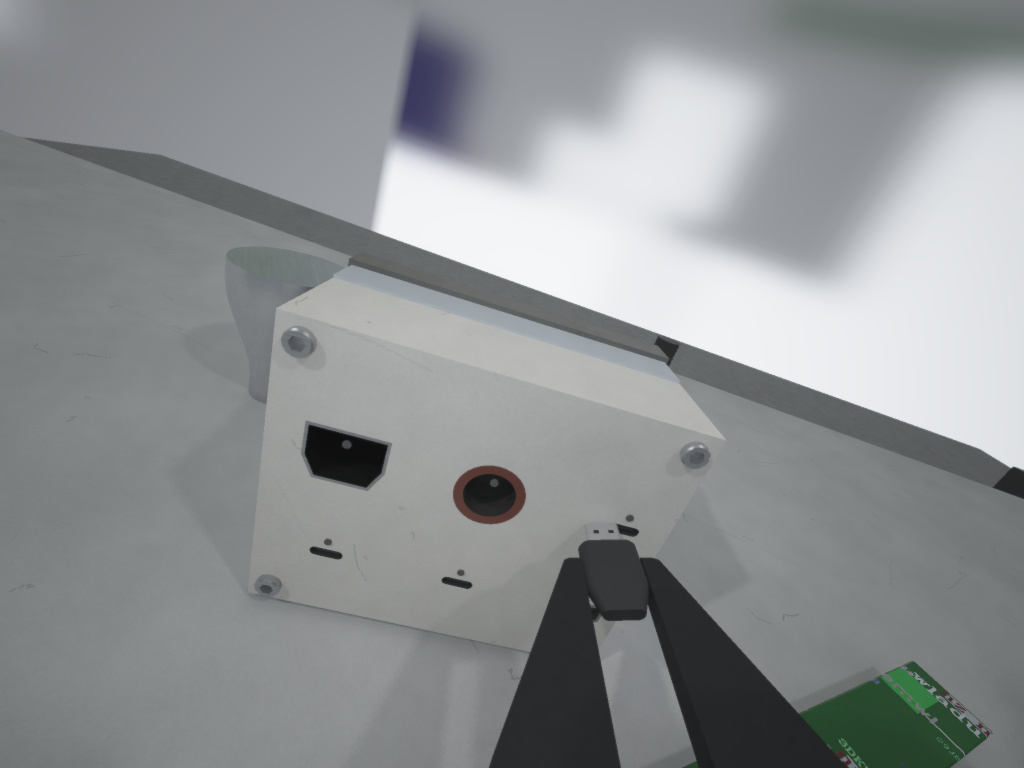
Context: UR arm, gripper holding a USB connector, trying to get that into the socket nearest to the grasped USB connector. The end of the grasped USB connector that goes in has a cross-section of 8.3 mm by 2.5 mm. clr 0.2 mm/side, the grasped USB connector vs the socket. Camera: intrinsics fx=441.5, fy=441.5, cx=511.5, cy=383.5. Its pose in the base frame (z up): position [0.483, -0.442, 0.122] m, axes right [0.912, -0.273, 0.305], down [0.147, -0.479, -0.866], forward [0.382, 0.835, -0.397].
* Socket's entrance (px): [622, 529]
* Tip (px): [600, 525]
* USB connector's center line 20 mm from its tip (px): [619, 594]
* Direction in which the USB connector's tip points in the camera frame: [-0.02, -0.44, 0.90]
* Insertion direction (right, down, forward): [0.00, -0.42, 0.91]
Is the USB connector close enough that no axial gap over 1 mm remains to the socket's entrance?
Yes
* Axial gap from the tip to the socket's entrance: 0 mm
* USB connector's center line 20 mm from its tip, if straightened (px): [617, 592]
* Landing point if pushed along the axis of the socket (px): [600, 524]
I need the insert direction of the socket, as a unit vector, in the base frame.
[0.29, 0.96, 0.00]
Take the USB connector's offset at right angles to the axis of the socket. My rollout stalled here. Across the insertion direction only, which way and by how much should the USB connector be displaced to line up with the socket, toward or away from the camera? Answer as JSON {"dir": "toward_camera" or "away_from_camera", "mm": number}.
{"dir": "away_from_camera", "mm": 3}
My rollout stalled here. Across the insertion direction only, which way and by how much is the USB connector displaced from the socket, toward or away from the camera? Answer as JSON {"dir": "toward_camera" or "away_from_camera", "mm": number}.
{"dir": "toward_camera", "mm": 3}
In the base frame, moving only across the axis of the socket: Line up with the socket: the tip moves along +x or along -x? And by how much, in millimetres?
+x, 6 mm
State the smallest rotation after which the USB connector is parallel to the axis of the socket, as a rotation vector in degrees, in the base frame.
[-1, 0, -1]
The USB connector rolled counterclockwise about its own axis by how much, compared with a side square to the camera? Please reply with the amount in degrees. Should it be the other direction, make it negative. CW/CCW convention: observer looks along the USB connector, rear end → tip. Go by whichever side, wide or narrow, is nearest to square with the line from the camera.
-16
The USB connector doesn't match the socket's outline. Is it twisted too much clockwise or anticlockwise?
anticlockwise
